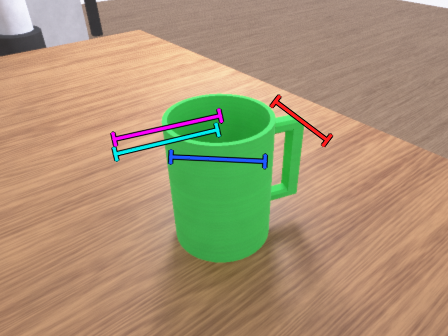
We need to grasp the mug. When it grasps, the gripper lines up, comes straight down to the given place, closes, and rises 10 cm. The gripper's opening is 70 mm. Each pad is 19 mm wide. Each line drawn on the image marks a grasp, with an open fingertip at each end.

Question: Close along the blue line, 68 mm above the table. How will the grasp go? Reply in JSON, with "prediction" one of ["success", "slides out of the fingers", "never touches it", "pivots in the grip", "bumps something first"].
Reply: {"prediction": "bumps something first"}
